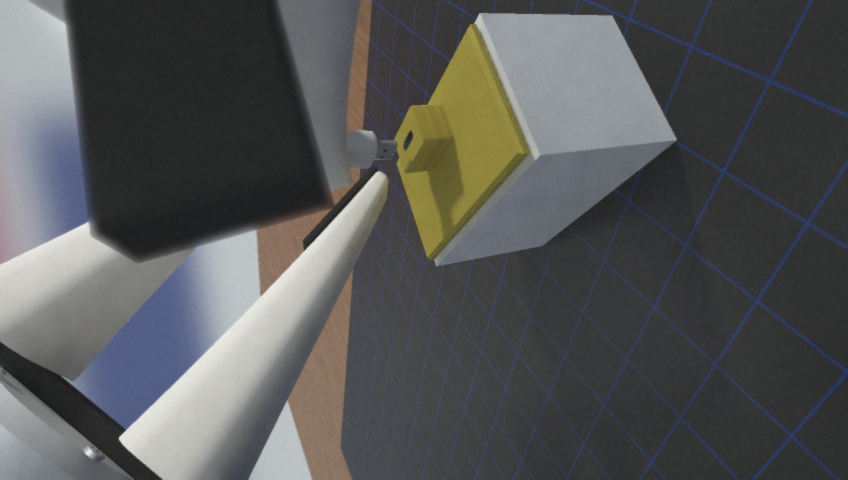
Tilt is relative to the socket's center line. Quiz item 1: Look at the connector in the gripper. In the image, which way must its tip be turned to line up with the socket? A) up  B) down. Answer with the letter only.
A
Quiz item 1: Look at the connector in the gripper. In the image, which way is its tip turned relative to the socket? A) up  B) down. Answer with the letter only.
B
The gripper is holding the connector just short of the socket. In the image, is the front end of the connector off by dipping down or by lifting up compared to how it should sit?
down
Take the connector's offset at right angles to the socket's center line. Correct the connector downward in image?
No
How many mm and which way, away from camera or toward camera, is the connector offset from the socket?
3.0 mm away from the camera.
